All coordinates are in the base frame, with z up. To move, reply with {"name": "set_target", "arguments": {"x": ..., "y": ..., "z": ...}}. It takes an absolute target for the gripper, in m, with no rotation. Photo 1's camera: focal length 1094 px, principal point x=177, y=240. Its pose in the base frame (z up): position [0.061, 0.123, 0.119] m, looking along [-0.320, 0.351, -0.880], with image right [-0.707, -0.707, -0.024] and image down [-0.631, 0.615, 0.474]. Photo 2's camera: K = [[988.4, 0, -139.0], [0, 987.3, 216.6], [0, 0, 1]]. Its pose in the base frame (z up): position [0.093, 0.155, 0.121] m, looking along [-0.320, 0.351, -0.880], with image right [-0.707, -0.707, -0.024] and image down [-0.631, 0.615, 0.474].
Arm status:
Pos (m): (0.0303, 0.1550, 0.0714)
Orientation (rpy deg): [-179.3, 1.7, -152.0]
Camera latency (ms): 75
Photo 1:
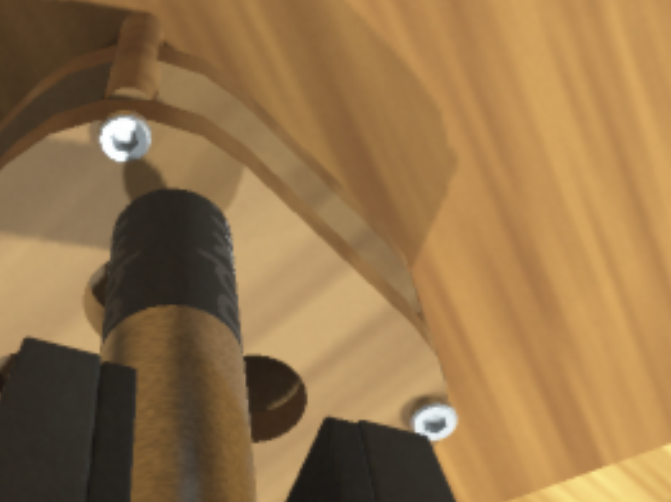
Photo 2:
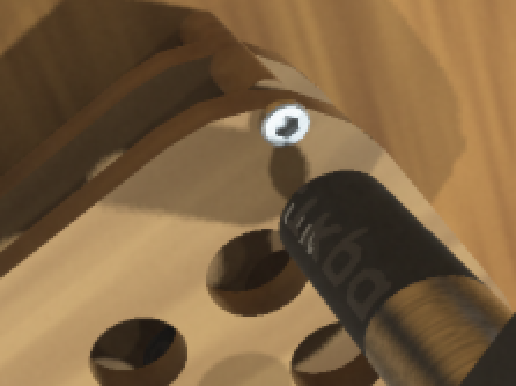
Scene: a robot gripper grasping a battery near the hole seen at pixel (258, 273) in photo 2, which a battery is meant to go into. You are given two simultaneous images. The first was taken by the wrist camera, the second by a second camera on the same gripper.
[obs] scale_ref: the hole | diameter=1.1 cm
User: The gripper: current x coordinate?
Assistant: 0.0303
